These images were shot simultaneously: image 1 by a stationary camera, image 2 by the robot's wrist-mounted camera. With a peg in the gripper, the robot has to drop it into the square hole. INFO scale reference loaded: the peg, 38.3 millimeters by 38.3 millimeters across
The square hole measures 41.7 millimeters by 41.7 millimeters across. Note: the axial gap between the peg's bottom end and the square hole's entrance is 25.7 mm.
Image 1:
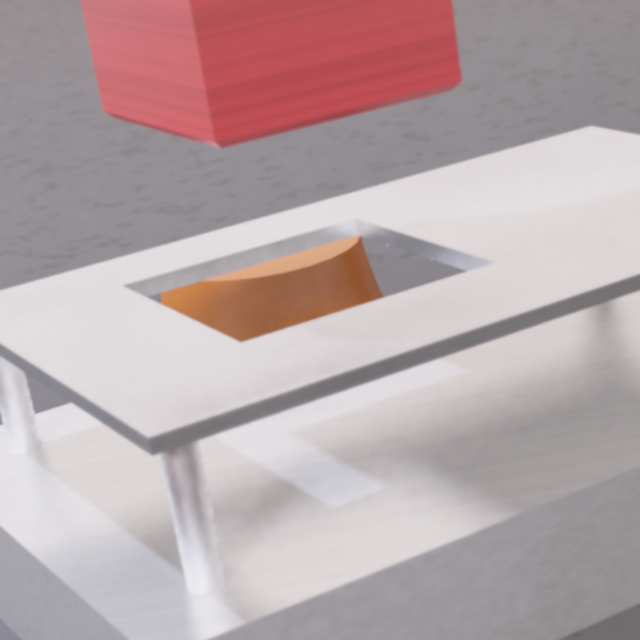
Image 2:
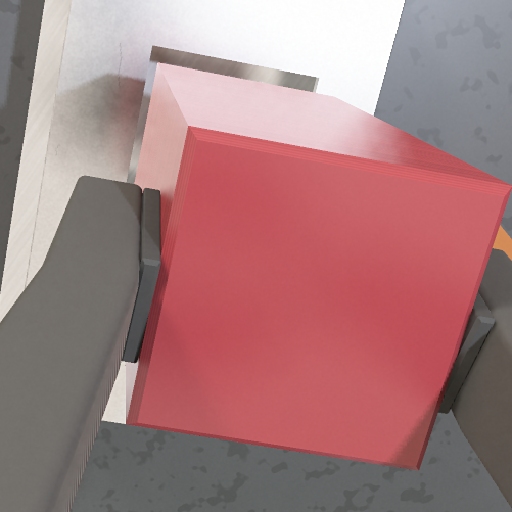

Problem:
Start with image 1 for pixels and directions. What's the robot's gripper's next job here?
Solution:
It's lined up and straight, so guide it straight in.
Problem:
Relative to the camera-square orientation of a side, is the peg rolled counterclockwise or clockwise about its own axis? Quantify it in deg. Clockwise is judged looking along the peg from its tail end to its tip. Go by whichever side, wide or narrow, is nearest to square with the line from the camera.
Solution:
counterclockwise, 26°
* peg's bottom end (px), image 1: (279, 104)
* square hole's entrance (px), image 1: (304, 274)
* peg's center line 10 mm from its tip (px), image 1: (267, 34)
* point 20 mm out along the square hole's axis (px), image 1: (281, 142)
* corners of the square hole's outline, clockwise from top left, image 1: (121, 285), (355, 218), (496, 262), (241, 342)
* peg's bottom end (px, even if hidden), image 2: (226, 165)
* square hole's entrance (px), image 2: (218, 144)
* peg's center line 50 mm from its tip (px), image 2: (266, 233)
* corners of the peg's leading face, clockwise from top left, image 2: (161, 68), (326, 100), (286, 256), (130, 229)
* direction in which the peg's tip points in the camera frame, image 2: [-0.02, -0.28, 0.96]
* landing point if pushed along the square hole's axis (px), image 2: (213, 144)
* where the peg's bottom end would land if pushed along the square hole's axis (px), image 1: (308, 275)
